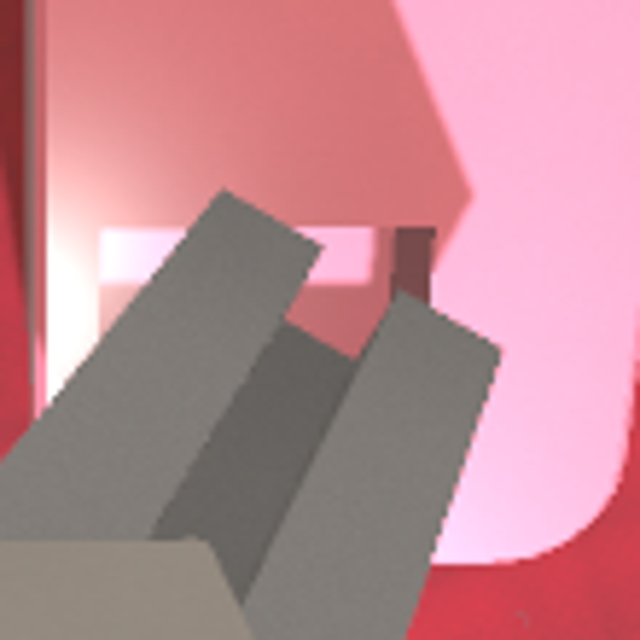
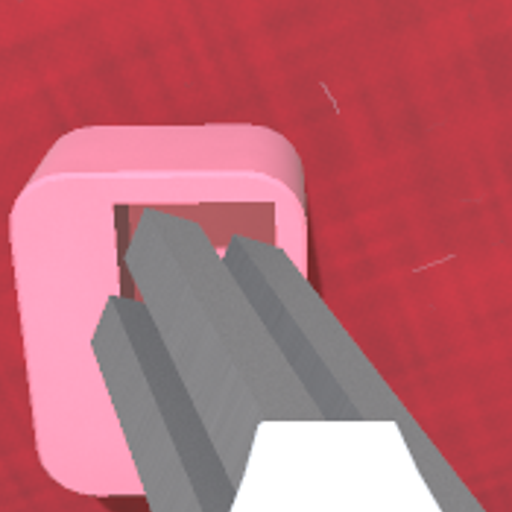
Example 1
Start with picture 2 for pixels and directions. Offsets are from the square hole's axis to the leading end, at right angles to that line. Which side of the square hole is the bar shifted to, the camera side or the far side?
The far side, 1.5 mm.

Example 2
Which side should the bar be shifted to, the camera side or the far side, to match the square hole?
The camera side, 1.5 mm.

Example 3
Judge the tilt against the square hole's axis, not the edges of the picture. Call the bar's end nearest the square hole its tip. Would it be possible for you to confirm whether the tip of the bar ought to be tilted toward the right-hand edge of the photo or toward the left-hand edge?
It ought to be tilted toward the right-hand edge.

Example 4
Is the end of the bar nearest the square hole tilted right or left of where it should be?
left

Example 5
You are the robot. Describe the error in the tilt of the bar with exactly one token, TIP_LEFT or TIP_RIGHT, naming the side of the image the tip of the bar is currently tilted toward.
TIP_LEFT

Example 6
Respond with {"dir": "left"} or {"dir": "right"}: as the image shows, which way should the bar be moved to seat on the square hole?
{"dir": "right"}

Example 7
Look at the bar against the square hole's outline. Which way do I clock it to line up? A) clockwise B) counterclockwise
B
